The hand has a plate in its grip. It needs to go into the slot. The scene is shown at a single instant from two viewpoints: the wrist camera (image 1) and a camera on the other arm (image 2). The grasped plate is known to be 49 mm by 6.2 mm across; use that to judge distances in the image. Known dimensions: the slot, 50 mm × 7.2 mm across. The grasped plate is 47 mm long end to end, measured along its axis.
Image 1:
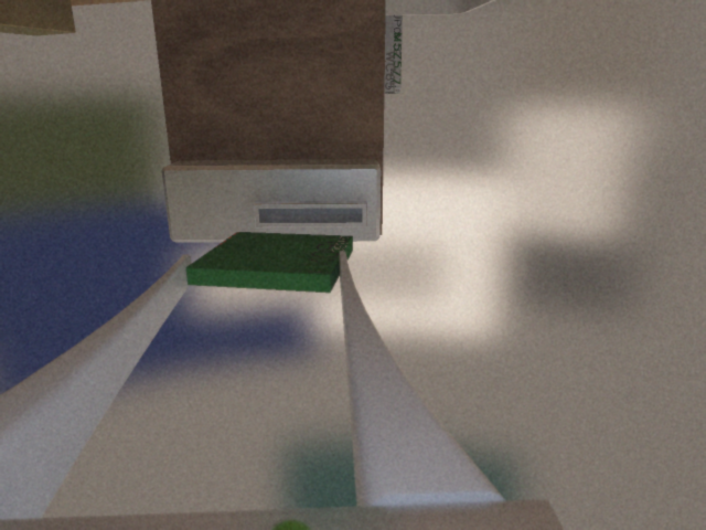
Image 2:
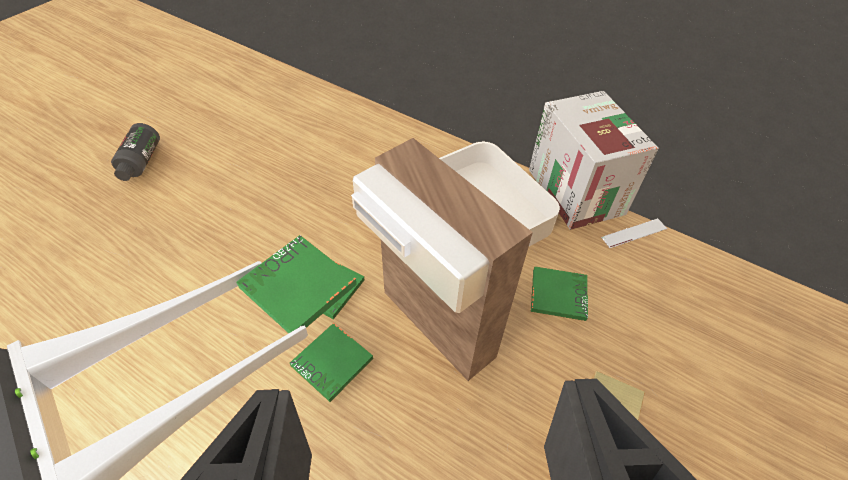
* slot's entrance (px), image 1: x=310, y=215
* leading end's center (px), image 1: x=294, y=240
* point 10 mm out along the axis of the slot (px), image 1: x=308, y=220
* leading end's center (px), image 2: x=327, y=258
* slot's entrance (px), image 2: x=377, y=225
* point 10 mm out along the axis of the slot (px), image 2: x=364, y=233
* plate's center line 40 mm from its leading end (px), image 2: x=274, y=301
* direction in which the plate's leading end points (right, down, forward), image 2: [0.66, -0.58, 0.48]
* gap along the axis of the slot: 39.2 mm
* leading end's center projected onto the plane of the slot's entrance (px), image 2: x=380, y=227
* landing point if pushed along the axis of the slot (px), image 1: x=303, y=218
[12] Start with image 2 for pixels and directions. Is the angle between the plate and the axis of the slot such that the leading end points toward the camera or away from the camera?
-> away
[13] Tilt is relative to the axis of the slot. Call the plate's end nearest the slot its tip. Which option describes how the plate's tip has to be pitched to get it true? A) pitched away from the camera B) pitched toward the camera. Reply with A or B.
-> B
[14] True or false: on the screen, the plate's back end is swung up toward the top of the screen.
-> False
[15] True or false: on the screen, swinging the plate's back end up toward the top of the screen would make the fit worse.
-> False
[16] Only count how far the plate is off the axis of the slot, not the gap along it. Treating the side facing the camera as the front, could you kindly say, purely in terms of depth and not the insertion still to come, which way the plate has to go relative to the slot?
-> Toward the back
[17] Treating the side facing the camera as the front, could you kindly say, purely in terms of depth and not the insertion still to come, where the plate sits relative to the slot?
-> In front of it
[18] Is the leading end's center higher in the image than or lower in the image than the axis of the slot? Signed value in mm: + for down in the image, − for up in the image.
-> +2.0
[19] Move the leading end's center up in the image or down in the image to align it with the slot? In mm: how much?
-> up, 2.0 mm
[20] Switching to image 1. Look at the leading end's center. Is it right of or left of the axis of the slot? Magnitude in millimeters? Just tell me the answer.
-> left, 3.4 mm
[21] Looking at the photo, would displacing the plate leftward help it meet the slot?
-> No
